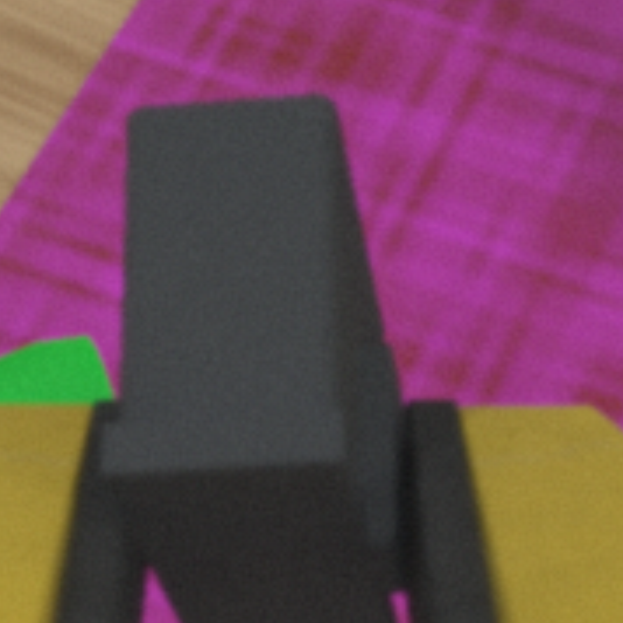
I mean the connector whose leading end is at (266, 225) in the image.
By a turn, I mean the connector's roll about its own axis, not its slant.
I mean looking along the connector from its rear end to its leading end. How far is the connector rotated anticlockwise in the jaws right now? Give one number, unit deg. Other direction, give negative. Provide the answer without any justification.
8

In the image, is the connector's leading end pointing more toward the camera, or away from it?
away
